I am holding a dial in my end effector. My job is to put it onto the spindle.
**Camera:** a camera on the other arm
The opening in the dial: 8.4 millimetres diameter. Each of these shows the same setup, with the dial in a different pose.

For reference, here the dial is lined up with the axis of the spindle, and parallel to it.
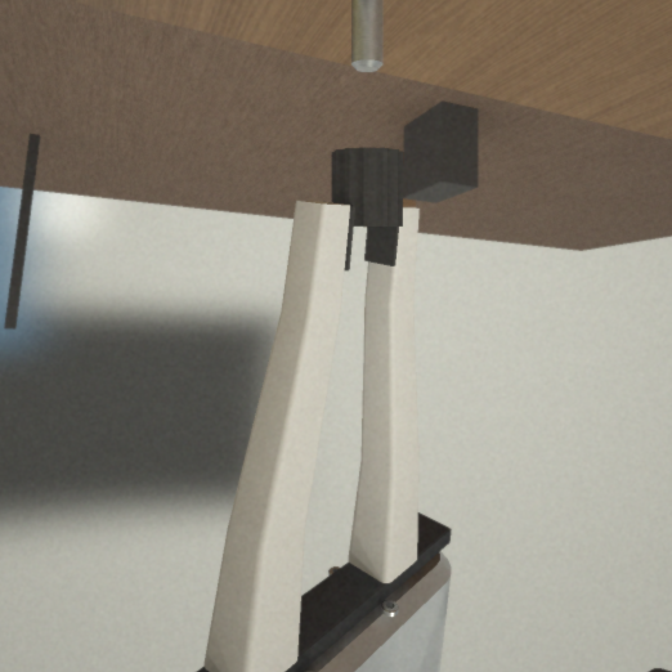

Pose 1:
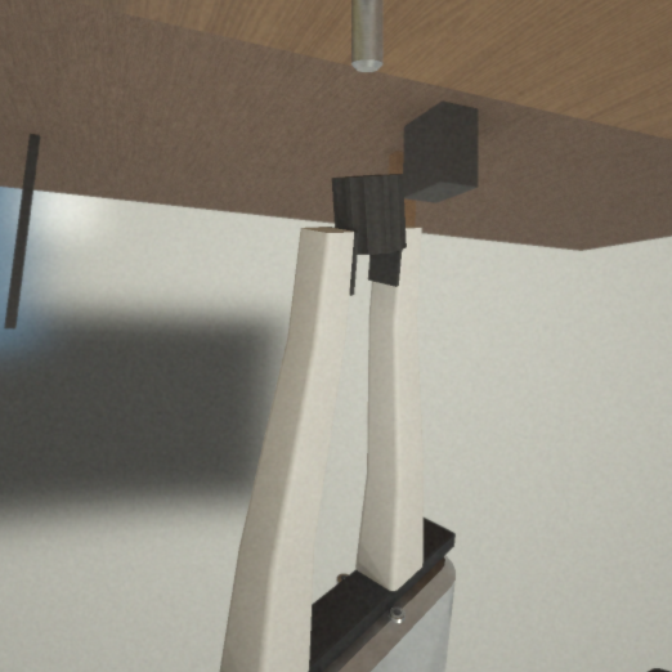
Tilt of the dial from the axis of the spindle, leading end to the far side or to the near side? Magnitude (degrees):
6° to the near side
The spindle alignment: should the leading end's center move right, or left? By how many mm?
0.0 mm
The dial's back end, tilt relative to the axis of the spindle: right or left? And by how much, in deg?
3° right
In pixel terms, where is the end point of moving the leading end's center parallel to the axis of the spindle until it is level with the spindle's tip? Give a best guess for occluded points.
(367, 69)
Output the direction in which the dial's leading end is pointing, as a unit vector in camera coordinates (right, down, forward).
[-0.06, -0.99, -0.13]

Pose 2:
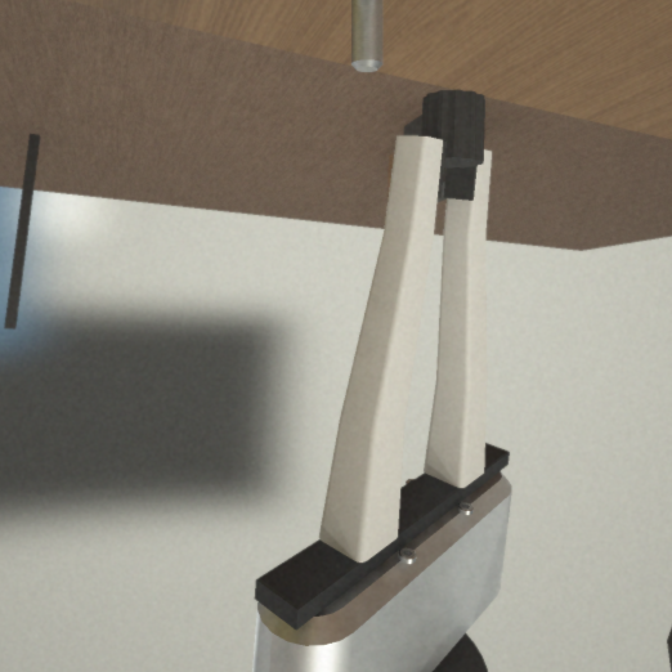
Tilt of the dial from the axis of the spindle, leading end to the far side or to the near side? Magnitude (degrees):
4° to the far side
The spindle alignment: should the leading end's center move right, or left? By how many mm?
23.7 mm left
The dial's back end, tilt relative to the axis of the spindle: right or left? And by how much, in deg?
2° left
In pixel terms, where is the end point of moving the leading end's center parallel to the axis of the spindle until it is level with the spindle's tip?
(453, 90)
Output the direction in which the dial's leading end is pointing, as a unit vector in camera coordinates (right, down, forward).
[0.04, -1.00, 0.04]

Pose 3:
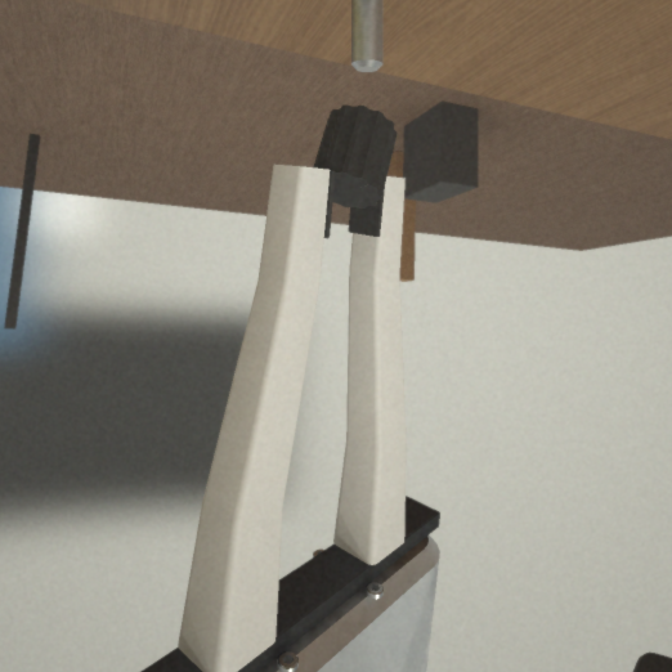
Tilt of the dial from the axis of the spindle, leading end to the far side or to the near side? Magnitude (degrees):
24° to the far side
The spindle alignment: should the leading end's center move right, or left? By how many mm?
1.2 mm right
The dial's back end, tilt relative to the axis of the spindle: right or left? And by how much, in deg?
13° left
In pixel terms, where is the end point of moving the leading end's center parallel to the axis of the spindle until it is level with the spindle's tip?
(362, 70)
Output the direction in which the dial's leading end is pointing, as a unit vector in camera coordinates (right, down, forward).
[0.22, -0.90, 0.38]

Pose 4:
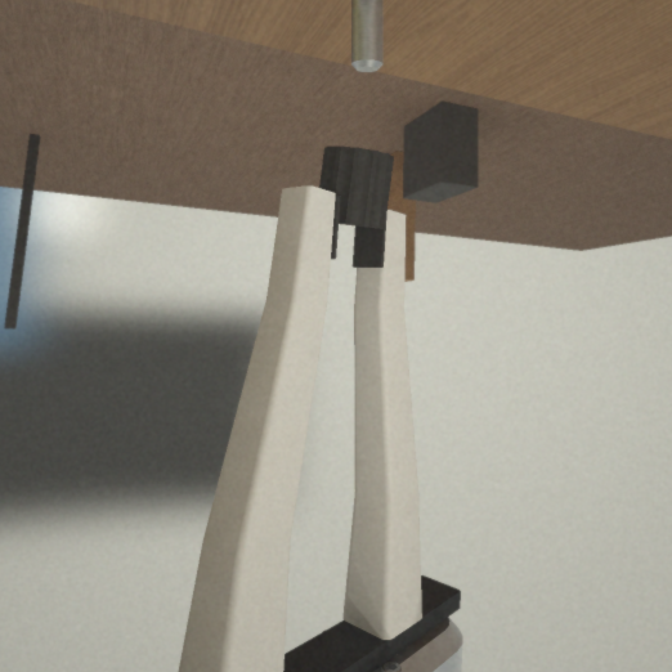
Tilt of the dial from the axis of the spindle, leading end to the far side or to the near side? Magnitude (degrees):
0°
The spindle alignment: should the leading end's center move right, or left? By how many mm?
2.1 mm right
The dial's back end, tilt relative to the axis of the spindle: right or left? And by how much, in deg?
7° left
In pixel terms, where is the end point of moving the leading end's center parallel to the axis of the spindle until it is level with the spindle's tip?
(359, 72)
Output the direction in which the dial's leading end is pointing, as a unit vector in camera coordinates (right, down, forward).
[0.13, -0.99, -0.02]

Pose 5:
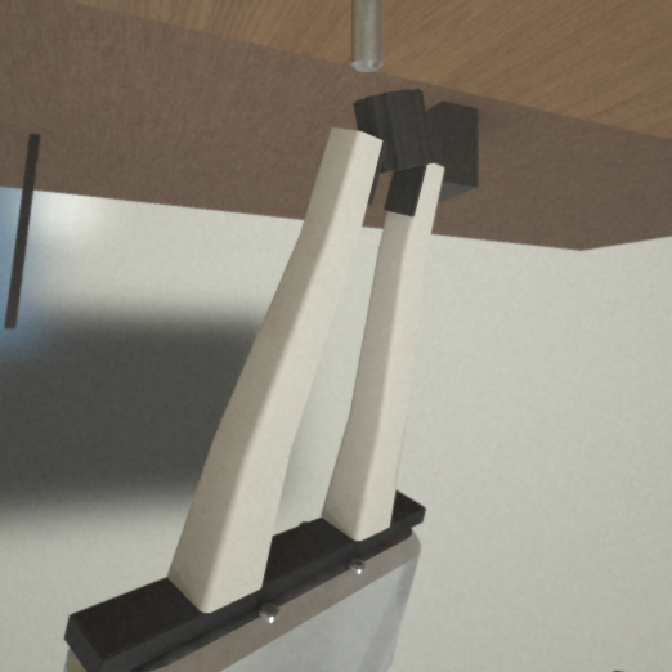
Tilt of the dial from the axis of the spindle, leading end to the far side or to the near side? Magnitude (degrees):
4° to the near side
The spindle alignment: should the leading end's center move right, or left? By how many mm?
5.3 mm left
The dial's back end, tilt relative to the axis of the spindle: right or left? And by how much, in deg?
10° right
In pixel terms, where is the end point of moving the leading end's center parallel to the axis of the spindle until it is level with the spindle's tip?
(387, 72)
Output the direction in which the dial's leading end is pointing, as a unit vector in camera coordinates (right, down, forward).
[-0.18, -0.98, -0.09]
